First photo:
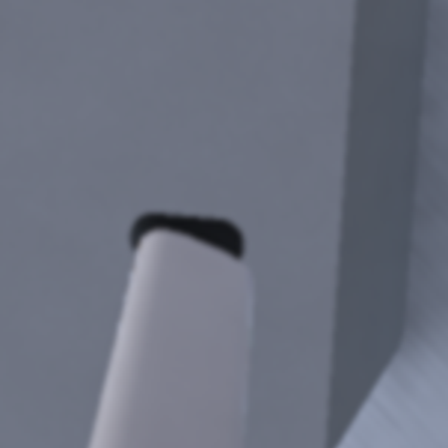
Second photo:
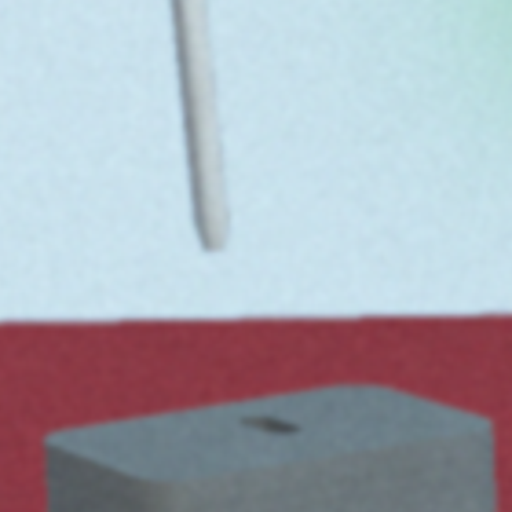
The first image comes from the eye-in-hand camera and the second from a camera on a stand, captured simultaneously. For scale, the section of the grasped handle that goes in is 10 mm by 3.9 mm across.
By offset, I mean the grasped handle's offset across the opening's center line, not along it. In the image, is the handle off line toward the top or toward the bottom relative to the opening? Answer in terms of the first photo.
Toward the top
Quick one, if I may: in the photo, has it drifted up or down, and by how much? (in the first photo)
Up, 3.4 mm
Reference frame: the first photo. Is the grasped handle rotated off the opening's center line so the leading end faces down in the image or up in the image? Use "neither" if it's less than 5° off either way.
neither
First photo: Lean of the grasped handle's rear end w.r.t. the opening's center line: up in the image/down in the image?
Down
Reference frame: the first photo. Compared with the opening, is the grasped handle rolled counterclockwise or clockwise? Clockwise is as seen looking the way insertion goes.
Clockwise
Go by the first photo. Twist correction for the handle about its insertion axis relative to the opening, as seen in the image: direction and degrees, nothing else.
counterclockwise 20°
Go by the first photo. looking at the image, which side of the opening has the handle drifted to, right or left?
right
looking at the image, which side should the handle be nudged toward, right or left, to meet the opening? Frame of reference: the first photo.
left
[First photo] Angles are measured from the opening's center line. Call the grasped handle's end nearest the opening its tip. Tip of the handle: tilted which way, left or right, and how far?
10° to the left
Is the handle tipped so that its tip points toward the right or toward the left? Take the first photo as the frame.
Its tip points toward the left.
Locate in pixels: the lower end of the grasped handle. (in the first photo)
[198, 256]
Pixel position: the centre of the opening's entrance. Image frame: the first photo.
[186, 241]
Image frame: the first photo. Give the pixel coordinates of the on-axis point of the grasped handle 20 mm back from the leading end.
[187, 322]
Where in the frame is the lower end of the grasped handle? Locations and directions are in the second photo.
[214, 252]
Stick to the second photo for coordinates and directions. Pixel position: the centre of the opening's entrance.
[270, 425]
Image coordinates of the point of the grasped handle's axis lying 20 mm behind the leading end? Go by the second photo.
[199, 106]
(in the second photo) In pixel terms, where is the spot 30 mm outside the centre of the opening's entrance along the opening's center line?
[260, 207]
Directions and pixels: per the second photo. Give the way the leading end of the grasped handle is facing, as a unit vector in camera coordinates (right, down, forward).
[0.09, 0.99, -0.09]
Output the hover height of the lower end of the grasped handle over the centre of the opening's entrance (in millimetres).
23.5
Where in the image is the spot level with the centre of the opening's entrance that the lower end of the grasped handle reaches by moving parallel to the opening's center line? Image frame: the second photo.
[222, 420]
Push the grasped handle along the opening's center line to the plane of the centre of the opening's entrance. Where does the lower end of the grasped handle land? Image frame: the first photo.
[253, 207]
